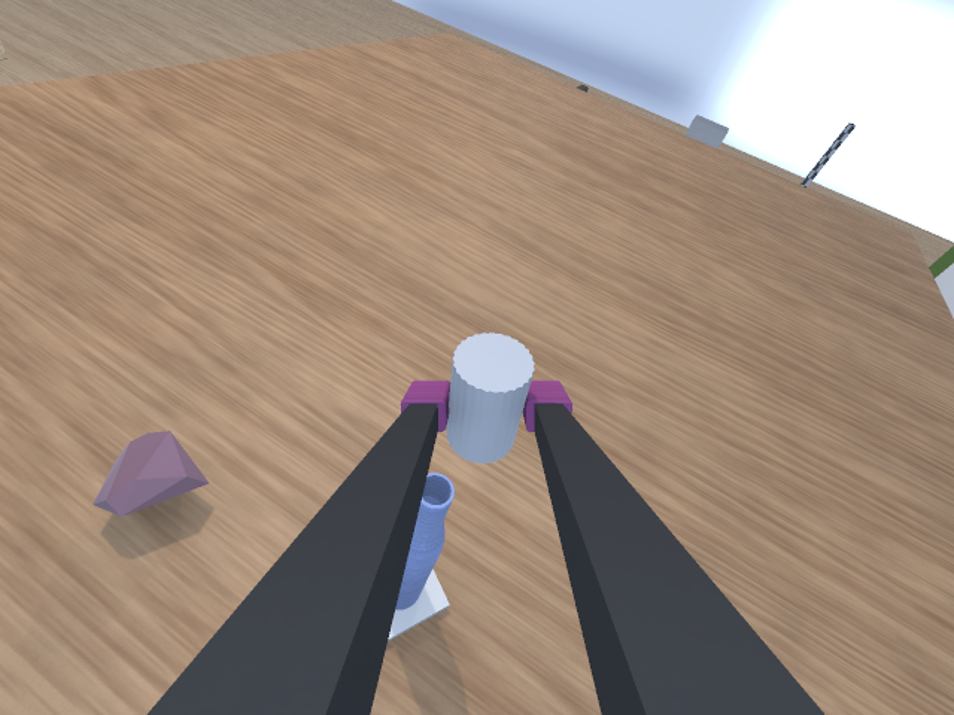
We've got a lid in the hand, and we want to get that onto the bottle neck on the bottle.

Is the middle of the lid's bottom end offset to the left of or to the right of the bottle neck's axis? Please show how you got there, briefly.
Lower end at [480, 433], bottle neck at [435, 489]
Gap along the axis ≈ 34.7 mm
Pushed straight on, it lands at [455, 491]
Its miss has a component of 18.8 px right
Scale that way ≈ 3.02 px/mm
Offset = 18.8 / 3.02 = 6.2 mm
Answer: Right
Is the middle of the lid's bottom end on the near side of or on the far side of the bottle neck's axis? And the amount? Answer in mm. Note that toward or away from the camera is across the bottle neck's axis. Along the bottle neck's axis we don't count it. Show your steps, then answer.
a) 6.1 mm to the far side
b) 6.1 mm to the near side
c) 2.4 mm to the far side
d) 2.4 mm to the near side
Lower end at [480, 433], bottle neck at [435, 489]
Gap along the axis ≈ 34.7 mm
Pushed straight on, it lands at [455, 491]
Its miss has a component of 6.5 px to the far side
Scale that way ≈ 2.75 px/mm
Offset = 6.5 / 2.75 = 2.4 mm
Answer: c
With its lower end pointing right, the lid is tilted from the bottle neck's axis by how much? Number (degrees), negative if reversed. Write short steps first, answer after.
Lower end at [480, 433]
20 mm back along its center line: [488, 388]
If it were straight, that would be at [500, 389]
The difference has a component of 10.8 px left
At about 4.03 px/mm, that's 10.8 / 4.03 = 2.7 mm
Its tail end leans asin(2.7 / 20) = 8° that way, so its lower end points right
Answer: 8
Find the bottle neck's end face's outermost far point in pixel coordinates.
[442, 473]
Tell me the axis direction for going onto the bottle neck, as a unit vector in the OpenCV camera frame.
[-0.24, 0.67, 0.71]
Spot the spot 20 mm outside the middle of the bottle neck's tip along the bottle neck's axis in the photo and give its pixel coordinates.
[447, 458]
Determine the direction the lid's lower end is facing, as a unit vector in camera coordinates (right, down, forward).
[-0.10, 0.69, 0.72]
